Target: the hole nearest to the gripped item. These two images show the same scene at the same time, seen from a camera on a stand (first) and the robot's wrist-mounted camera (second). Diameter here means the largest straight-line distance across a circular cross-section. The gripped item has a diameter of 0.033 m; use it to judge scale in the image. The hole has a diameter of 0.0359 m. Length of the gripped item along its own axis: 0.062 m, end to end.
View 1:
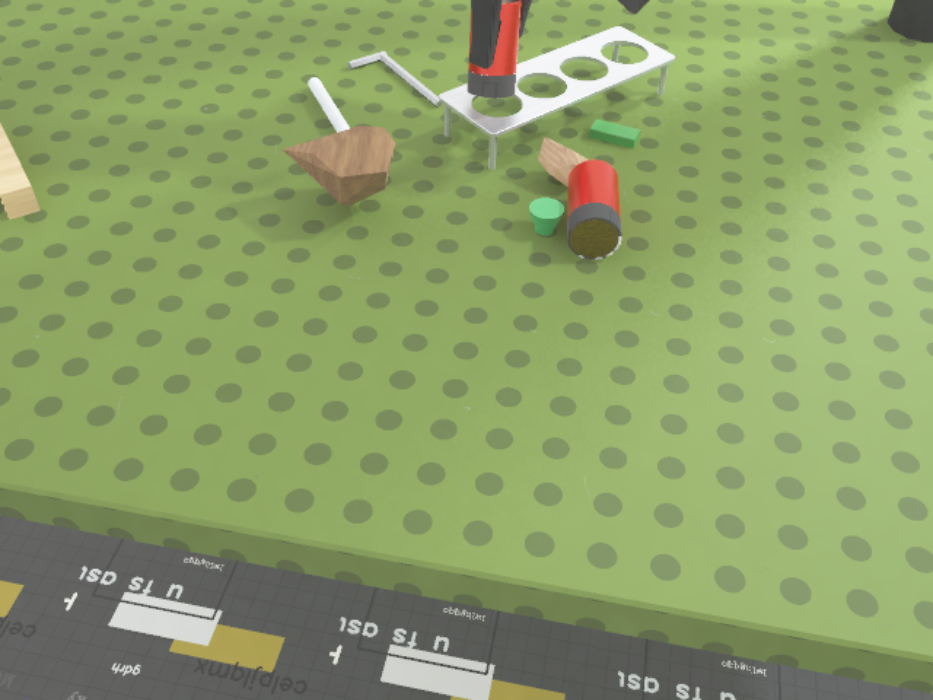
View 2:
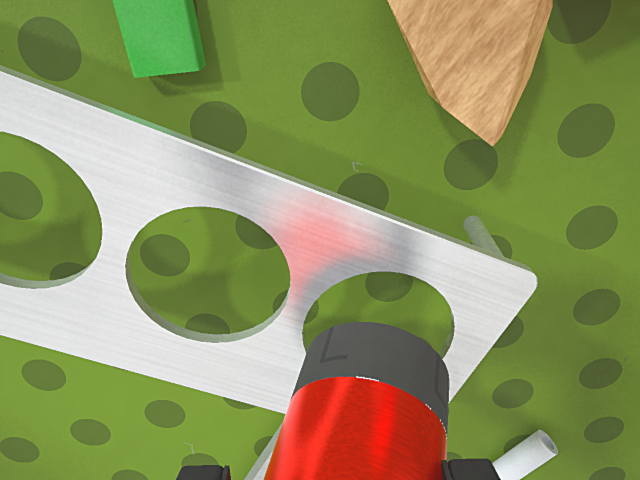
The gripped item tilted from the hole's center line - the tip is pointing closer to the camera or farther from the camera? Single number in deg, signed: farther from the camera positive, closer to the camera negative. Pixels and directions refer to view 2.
-4

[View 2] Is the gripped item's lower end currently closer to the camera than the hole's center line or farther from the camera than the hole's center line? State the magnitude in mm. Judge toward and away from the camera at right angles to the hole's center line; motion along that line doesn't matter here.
5.3 mm farther
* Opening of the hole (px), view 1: [497, 103]
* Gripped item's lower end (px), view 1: [491, 92]
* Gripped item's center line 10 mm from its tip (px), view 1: [491, 77]
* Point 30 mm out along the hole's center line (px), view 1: [499, 63]
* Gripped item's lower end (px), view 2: [375, 372]
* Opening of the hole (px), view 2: [378, 335]
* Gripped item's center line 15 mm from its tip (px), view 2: [364, 429]
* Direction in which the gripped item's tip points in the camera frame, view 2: [0.24, -0.58, 0.78]
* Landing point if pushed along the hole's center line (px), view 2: [372, 352]
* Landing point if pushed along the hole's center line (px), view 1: [490, 100]

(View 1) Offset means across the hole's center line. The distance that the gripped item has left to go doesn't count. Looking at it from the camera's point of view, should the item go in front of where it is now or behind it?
front

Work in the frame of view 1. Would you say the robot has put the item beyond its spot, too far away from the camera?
Yes
